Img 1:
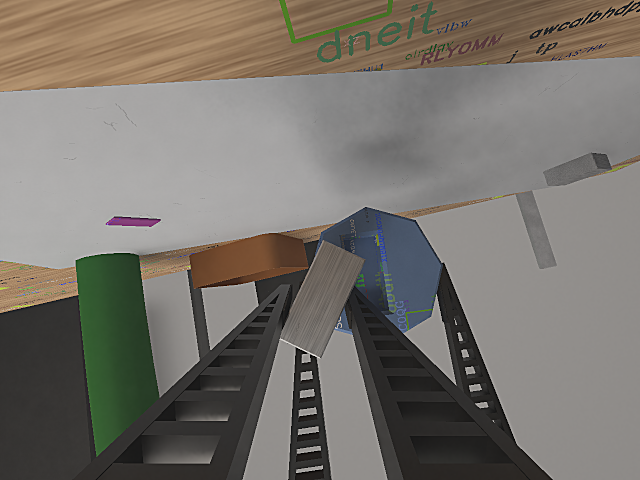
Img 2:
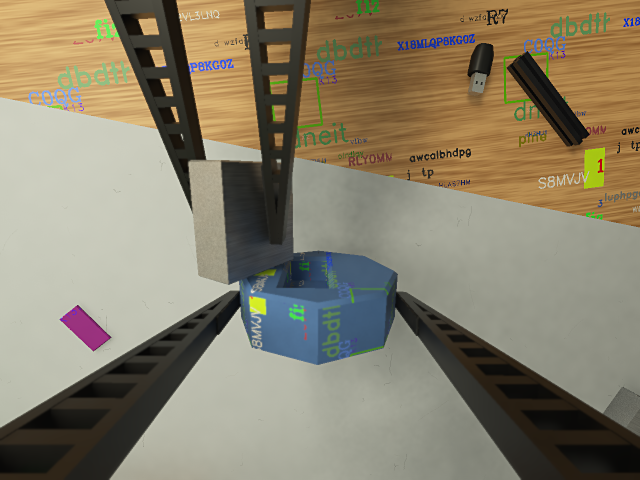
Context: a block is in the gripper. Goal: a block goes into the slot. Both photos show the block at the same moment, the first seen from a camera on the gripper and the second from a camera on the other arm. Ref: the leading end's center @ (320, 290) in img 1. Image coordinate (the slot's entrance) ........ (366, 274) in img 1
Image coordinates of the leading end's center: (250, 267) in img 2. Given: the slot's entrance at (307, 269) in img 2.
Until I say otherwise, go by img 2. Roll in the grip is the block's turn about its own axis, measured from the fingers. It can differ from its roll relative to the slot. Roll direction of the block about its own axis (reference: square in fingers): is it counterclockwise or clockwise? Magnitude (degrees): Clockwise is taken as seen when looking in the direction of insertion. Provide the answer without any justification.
clockwise, 25°
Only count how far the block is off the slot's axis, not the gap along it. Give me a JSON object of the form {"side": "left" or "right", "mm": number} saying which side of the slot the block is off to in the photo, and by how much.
{"side": "left", "mm": 26.5}
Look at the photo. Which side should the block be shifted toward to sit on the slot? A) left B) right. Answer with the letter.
B
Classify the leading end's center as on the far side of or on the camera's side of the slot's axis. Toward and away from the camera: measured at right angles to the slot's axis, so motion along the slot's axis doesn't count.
camera's side
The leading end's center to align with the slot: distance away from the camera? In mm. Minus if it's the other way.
1.9
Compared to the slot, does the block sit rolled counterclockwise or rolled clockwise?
clockwise
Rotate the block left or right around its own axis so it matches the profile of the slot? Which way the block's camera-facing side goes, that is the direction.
right
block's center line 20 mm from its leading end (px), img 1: (321, 293)
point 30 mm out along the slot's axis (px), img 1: (377, 274)
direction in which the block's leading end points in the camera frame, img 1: [-0.01, 0.10, 1.00]
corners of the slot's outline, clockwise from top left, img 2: (291, 257), (326, 257), (329, 286), (281, 286)
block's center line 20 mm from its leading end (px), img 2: (248, 224)
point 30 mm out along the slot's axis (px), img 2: (307, 206)
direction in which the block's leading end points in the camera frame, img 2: [-0.01, 0.97, 0.23]
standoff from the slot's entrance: 2.6 mm
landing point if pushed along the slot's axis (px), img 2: (250, 273)
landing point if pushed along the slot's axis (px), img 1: (320, 290)
